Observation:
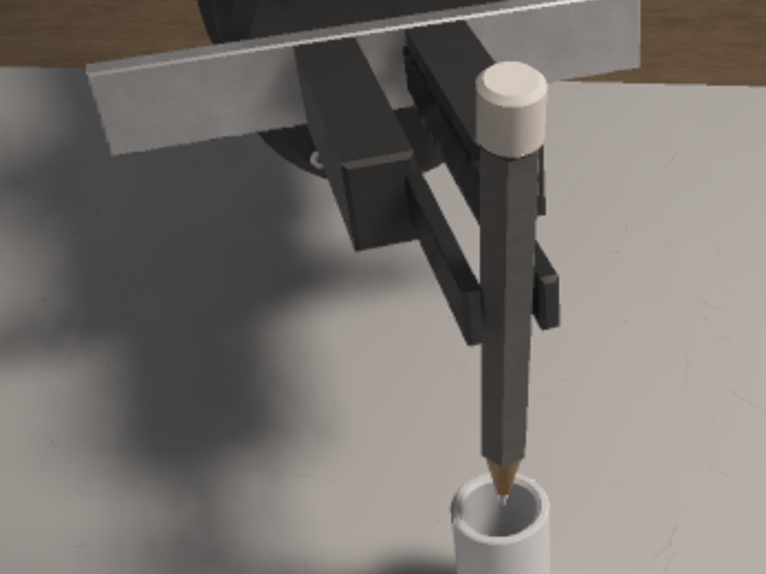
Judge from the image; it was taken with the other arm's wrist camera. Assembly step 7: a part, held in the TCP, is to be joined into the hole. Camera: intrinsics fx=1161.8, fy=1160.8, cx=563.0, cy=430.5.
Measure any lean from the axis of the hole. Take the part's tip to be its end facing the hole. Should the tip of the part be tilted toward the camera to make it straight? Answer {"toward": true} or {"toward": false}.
{"toward": true}
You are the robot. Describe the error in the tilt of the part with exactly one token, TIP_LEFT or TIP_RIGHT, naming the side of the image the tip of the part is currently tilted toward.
TIP_LEFT
